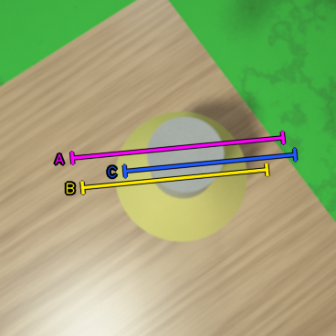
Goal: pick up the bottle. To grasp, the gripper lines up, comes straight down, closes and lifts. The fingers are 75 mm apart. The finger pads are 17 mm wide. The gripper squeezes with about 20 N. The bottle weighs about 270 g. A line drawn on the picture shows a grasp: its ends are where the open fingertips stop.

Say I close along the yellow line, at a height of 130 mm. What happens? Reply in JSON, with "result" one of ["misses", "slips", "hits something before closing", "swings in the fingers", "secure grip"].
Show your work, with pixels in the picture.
Open fingertips: (82, 187) and (266, 169)
Way in: clear.
The fingers overlap it by 15 mm from their tips.
Width at the pads: 27 mm
Once gripped, the pads press on it head-on.
Weight: about 270 g
Center of mass: (178, 186), 6 mm horizontally from the middle of where it's gripped
The pads can hold that.
Answer: {"result": "secure grip"}
